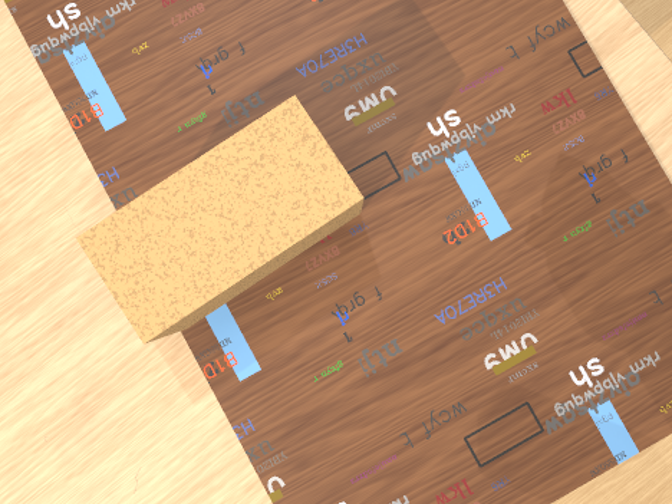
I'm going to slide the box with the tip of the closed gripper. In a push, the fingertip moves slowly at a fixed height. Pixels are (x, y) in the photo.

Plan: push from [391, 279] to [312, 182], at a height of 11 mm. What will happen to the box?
It slides, and turns counterclockwise by about 35° (seen from above).
